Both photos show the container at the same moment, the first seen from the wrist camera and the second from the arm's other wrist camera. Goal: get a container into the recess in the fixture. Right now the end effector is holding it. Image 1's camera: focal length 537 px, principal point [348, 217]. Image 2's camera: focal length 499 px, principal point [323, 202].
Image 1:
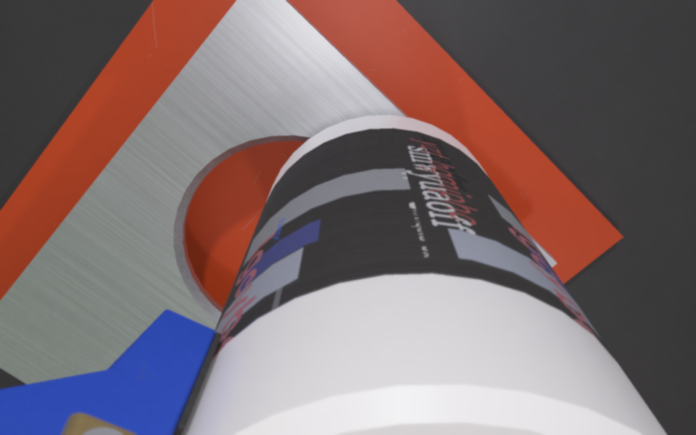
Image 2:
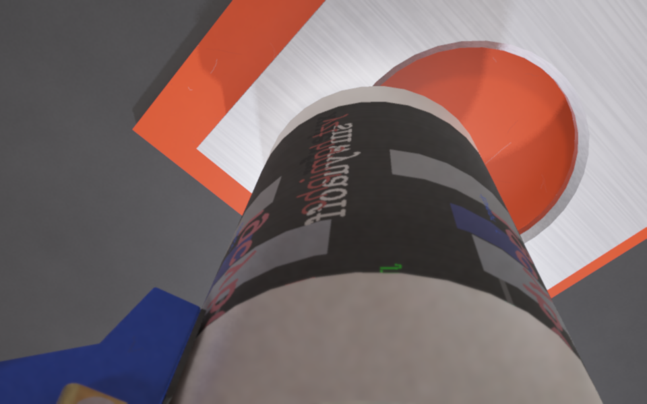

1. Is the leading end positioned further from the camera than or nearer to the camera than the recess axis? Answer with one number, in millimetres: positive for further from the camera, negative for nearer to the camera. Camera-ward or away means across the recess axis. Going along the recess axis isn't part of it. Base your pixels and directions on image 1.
-10.3
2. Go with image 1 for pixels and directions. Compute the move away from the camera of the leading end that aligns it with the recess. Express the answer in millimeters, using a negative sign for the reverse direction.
10.3
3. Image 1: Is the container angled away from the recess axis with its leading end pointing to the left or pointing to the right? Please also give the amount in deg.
0°
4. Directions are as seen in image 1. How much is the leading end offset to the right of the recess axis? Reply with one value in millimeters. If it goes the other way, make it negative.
23.1
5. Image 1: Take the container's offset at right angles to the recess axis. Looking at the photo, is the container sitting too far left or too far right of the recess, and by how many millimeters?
Too far right, 23.1 mm
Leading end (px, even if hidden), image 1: [380, 225]
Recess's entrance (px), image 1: [293, 252]
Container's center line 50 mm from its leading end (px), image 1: [392, 338]
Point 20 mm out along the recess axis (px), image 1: [284, 289]
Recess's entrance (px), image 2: [460, 165]
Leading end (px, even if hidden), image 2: [371, 190]
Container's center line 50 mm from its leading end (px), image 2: [373, 307]
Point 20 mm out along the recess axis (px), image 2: [474, 200]
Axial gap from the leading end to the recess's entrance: 0.4 mm
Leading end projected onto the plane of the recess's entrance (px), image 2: [371, 189]
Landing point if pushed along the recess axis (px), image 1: [379, 225]
